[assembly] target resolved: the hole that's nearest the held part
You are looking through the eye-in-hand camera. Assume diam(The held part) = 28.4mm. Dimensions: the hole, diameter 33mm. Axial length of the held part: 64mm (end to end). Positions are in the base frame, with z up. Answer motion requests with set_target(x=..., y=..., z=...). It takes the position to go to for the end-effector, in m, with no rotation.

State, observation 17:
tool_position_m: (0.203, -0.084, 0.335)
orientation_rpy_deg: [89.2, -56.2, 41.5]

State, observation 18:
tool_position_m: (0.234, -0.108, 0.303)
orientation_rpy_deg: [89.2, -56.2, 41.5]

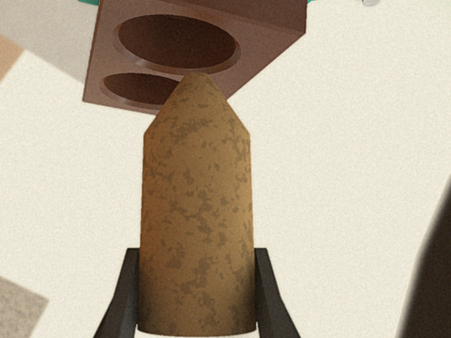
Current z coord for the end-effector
0.303

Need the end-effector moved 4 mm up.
set_target(x=0.234, y=-0.108, z=0.307)

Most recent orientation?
[89.2, -56.2, 41.5]

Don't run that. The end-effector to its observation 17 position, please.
set_target(x=0.203, y=-0.084, z=0.335)
